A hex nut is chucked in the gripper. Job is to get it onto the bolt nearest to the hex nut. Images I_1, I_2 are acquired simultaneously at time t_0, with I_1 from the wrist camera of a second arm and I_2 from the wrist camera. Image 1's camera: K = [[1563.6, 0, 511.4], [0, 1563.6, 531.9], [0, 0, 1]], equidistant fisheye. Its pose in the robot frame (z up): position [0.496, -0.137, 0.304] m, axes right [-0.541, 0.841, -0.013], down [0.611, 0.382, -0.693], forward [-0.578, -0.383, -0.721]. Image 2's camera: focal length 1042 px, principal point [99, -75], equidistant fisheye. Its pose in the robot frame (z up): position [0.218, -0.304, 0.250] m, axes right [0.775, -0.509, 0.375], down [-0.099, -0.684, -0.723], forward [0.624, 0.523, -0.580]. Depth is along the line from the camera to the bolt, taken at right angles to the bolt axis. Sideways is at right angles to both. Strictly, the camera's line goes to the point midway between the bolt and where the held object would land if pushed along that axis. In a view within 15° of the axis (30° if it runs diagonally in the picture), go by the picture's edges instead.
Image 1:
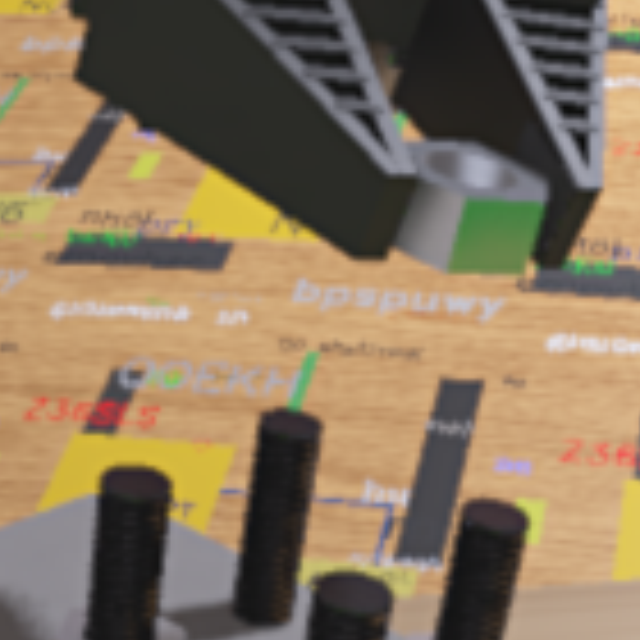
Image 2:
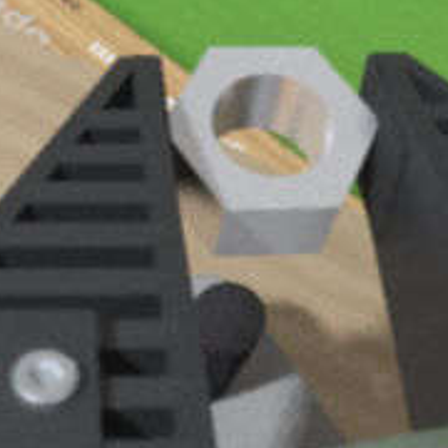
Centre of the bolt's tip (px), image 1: [354, 588]
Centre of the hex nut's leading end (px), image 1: [451, 243]
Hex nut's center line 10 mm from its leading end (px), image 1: [465, 189]
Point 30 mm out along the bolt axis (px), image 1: [381, 441]
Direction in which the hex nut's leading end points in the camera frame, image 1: [-0.25, 0.83, 0.50]
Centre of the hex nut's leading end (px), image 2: [257, 176]
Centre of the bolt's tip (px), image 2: [229, 316]
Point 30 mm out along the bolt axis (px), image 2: [254, 266]
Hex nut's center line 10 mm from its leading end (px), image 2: [268, 138]
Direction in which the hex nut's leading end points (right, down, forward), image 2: [-0.03, 0.70, 0.72]
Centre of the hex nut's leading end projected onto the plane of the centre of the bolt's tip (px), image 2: [200, 315]
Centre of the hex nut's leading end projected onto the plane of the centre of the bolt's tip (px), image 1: [383, 587]
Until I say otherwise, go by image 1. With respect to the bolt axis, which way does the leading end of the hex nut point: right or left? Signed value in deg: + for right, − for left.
-2.9
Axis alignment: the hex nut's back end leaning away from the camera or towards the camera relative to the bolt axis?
Towards
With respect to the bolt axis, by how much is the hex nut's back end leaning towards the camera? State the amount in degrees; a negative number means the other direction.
5.0
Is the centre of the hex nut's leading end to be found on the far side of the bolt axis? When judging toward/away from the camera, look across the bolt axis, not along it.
Yes
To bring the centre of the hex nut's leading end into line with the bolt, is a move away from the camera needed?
No
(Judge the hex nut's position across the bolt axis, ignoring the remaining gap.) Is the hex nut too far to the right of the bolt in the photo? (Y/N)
Y
